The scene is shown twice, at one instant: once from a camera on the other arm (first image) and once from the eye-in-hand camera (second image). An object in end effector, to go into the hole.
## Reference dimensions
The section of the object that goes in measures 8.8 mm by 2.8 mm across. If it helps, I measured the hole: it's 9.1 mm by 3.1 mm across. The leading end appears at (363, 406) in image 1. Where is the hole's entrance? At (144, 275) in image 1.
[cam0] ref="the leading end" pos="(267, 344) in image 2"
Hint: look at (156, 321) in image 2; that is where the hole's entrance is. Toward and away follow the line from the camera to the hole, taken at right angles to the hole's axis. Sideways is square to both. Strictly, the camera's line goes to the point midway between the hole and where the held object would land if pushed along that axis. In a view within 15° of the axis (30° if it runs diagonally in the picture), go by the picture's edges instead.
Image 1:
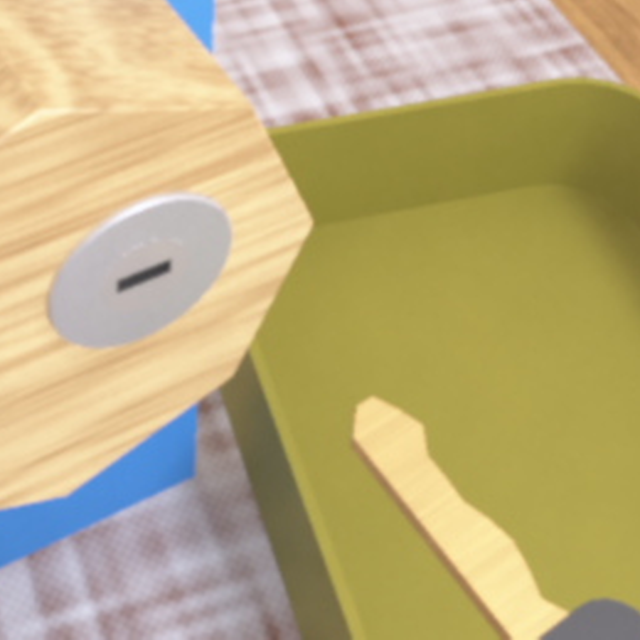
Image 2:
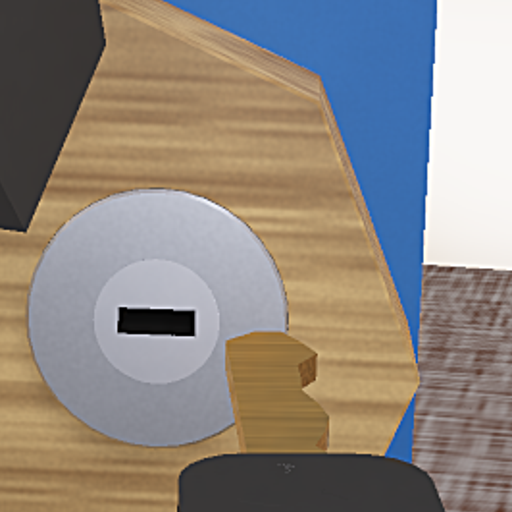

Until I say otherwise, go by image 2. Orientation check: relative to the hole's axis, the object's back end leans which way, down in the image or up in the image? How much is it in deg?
Down, 7 degrees
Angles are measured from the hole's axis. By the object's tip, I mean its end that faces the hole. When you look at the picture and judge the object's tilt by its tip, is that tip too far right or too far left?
The tip is too far left.
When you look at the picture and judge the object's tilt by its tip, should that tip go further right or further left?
The tip should go further right.
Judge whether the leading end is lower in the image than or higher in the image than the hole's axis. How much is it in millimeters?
Higher, 4.9 mm
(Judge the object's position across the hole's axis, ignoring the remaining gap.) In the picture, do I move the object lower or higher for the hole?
Move it lower in the picture.
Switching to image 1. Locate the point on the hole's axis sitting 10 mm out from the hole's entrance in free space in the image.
(176, 325)
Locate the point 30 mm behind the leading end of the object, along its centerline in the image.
(525, 608)
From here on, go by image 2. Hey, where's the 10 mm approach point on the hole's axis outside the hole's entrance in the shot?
(150, 339)
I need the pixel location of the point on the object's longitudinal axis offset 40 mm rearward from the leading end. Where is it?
(306, 504)
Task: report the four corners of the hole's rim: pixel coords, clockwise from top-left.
(118, 307), (195, 310), (195, 336), (117, 333)
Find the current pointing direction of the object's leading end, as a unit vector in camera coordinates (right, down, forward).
[-0.10, -0.41, 0.91]
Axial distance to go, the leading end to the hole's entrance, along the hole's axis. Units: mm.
36.0 mm
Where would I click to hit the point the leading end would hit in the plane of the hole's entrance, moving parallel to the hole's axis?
(274, 280)
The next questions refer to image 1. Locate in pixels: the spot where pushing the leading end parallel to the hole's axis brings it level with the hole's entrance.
(225, 219)
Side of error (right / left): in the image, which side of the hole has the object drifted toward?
Right
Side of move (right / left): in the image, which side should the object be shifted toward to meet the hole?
Left
